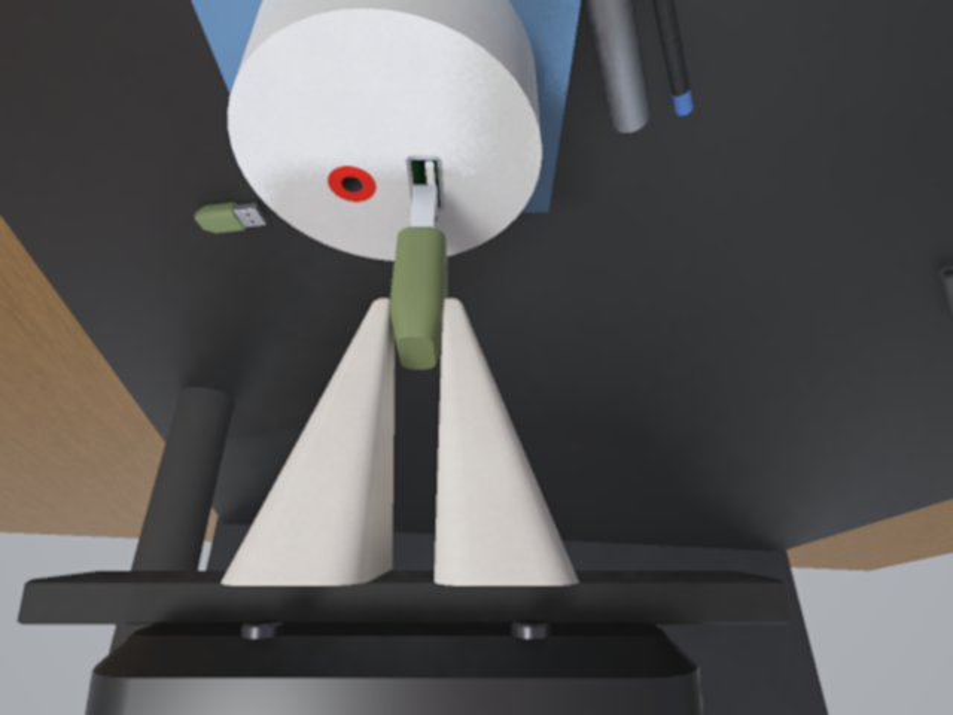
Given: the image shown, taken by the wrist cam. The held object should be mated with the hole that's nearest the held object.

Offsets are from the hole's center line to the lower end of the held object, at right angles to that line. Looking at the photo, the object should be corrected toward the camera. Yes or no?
Yes

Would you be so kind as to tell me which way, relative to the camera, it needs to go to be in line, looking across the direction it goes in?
Toward the camera

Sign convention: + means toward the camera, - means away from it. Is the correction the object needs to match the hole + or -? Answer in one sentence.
The correction is +.
